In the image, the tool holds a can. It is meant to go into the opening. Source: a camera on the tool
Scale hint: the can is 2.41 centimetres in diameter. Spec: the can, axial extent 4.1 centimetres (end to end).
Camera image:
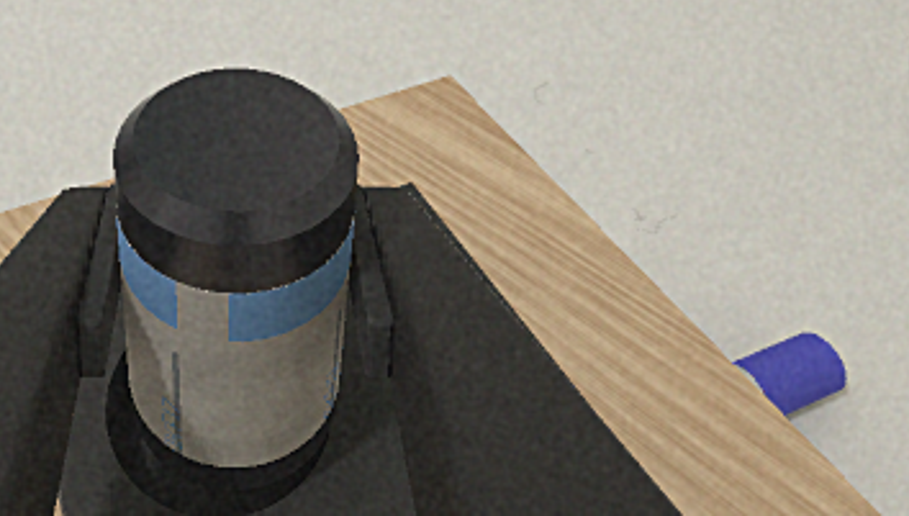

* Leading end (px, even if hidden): (233, 395)
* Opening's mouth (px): (218, 398)
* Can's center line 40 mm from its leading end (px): (236, 137)
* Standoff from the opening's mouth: 2 mm
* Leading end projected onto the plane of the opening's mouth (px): (233, 404)
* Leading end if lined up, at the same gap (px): (218, 389)
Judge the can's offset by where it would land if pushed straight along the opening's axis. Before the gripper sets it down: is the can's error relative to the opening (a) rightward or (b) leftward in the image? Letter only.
a
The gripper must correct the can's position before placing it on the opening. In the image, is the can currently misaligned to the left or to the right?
To the right
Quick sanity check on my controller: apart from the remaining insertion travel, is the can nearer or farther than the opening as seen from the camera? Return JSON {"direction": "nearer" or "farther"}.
{"direction": "nearer"}
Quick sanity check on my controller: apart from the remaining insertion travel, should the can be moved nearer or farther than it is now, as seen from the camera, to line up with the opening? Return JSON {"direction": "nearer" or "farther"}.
{"direction": "farther"}
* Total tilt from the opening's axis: 1 degree
